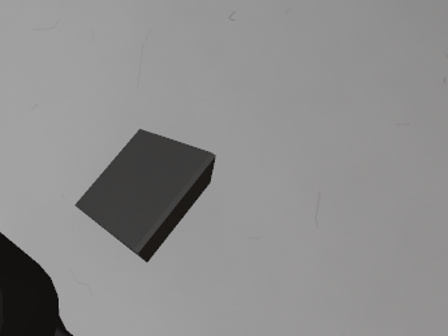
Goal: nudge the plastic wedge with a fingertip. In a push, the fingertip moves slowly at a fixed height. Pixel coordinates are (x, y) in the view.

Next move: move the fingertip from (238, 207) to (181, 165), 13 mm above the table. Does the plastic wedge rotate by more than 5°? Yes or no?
Yes
